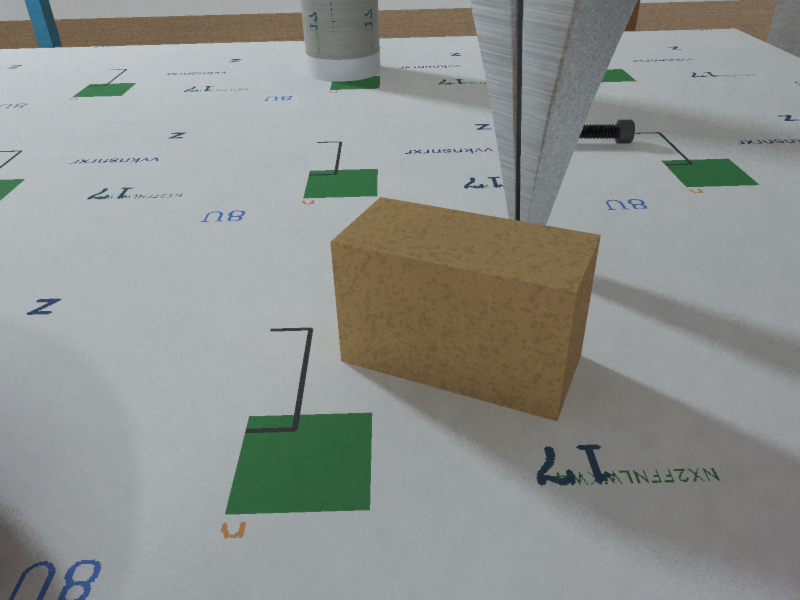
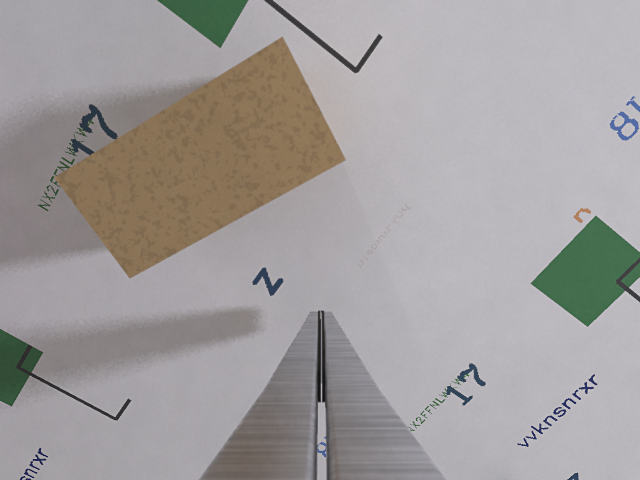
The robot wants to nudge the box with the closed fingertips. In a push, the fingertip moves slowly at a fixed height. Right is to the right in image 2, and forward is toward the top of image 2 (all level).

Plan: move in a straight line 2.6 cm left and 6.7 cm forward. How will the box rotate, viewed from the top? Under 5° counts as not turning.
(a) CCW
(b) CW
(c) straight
a

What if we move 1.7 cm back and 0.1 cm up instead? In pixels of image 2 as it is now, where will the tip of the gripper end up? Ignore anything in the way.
(321, 365)

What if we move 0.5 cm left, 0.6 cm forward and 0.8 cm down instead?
(307, 300)
